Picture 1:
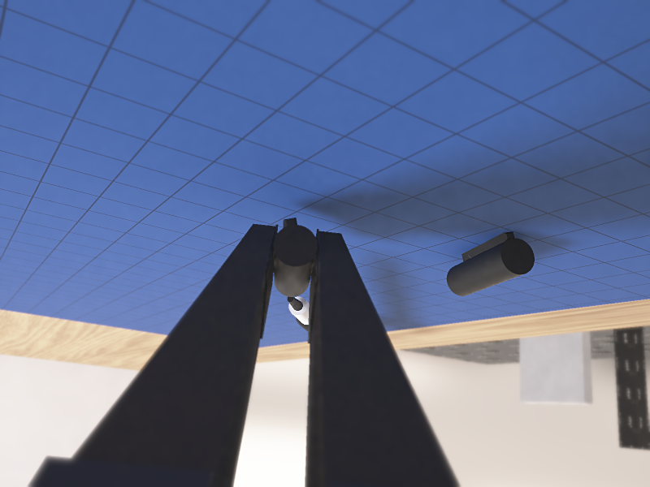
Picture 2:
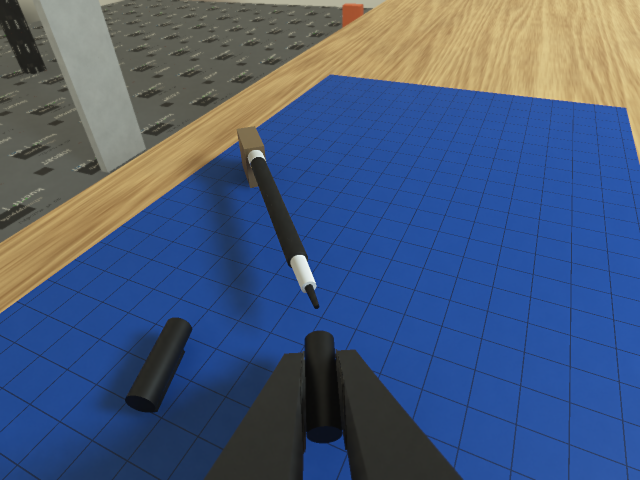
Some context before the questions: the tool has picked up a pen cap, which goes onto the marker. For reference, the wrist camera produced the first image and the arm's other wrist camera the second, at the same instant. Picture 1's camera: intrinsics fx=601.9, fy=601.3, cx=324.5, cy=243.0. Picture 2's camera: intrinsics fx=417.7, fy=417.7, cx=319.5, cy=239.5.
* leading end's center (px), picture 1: (291, 279)
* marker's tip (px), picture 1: (290, 298)
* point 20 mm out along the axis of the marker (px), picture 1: (274, 283)
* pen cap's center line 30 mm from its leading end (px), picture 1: (294, 250)
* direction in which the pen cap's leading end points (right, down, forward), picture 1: [-0.08, 0.30, 0.95]
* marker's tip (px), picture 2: (316, 307)
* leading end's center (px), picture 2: (319, 339)
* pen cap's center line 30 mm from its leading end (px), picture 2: (323, 419)
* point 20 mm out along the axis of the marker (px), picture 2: (333, 348)
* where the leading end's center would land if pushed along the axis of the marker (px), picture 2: (309, 315)
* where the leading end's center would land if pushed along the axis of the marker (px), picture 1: (300, 288)
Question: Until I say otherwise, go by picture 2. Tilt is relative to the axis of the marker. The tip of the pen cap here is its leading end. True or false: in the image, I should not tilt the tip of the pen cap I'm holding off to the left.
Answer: False
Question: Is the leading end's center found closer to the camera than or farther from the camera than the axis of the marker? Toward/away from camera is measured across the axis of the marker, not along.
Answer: farther
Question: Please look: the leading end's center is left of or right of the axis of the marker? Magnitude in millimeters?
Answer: left, 3.6 mm
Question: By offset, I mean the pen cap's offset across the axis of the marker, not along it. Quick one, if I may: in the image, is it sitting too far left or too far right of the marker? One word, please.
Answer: left
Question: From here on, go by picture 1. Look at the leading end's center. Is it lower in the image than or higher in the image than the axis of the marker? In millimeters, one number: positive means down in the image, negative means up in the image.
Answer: -3.0
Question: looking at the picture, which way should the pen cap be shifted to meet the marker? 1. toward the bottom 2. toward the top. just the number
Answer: 1
